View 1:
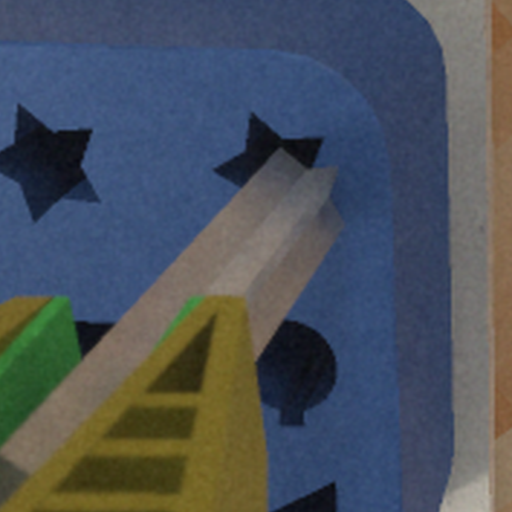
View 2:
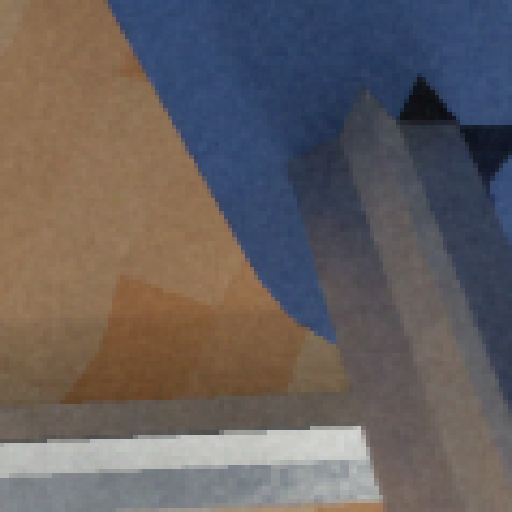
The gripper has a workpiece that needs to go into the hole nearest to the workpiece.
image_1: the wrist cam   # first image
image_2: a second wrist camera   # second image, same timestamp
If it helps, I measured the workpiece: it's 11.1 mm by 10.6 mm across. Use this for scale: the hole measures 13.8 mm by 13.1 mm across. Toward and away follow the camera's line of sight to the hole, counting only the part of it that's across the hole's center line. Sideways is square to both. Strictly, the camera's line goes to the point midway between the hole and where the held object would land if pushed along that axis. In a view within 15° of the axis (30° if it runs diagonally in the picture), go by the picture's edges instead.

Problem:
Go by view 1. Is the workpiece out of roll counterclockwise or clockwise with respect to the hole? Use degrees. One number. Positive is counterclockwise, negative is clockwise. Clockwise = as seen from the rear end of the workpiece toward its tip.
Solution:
2
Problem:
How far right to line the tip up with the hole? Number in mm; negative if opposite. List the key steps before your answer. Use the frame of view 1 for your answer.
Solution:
Tip at (301, 195), hole at (274, 172)
Gap along the axis ≈ 0.2 mm
Pushed straight in, it lands at (301, 195)
Its miss has a component of 24.5 px right
Scale that way ≈ 8.81 px/mm
Offset = 24.5 / 8.81 = 2.8 mm
Answer: -2.8
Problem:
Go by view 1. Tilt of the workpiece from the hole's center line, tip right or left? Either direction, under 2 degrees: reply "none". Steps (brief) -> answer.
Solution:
Tip at (301, 195)
30 mm back along its center line: (234, 279)
If it were straight, that would be at (235, 281)
The difference has a component of 0.5 px left
At about 10.3 px/mm, that's 0.5 / 10.3 = 0.0 mm
Its rear end leans asin(0.0 / 30) = 0° that way
Answer: none
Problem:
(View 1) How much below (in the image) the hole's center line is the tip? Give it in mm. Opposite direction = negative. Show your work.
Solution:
Tip at (301, 195), hole at (274, 172)
Gap along the axis ≈ 0.2 mm
Pushed straight in, it lands at (301, 195)
Its miss has a component of 22.8 px down in the image
Scale that way ≈ 8.76 px/mm
Offset = 22.8 / 8.76 = 2.6 mm
Answer: 2.6
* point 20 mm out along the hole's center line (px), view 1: (230, 224)
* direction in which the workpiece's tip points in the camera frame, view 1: [0.04, -0.44, 0.90]
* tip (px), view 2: (374, 166)
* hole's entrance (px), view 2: (429, 176)
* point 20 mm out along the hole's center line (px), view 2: (485, 319)
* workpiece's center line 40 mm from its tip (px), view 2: (490, 492)
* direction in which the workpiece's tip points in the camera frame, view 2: [-0.03, -0.56, 0.83]
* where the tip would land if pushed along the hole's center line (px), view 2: (374, 165)
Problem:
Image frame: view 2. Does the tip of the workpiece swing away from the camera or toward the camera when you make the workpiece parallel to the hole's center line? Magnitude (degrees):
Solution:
0 degrees
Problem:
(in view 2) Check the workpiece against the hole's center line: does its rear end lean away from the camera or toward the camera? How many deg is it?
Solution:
0 degrees
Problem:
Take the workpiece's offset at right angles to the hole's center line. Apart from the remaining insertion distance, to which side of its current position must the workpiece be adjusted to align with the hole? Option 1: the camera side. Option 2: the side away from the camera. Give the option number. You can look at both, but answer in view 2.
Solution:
2
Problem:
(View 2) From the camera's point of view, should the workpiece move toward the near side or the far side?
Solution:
Toward the far side.
